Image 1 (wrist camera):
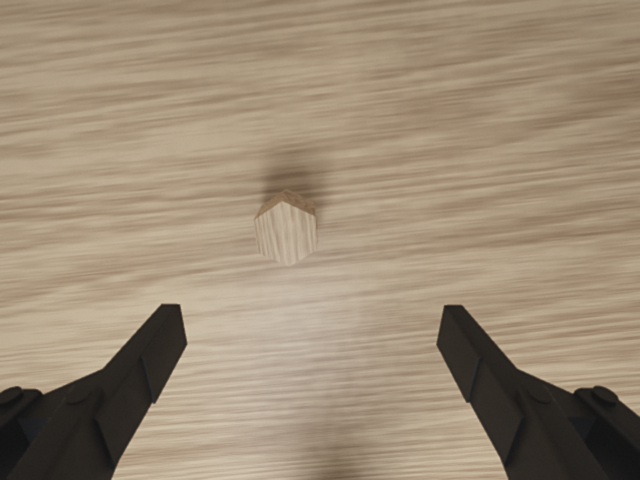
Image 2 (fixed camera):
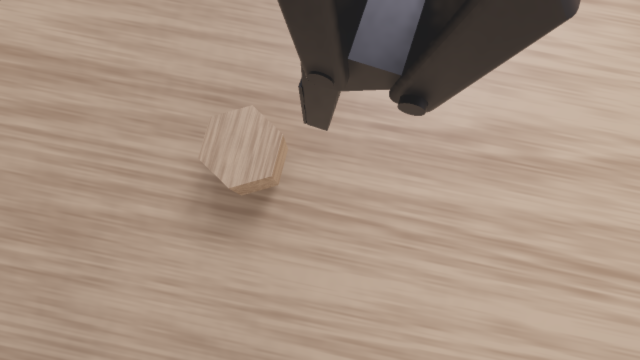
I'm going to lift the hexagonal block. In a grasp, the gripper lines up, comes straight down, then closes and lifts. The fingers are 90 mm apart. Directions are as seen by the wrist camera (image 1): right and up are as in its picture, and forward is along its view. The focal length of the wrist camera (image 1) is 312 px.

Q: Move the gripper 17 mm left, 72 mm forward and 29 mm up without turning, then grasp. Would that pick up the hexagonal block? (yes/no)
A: yes

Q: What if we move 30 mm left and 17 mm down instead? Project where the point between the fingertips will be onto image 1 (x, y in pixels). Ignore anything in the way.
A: (229, 371)

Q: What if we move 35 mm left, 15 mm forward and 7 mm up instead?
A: (226, 298)
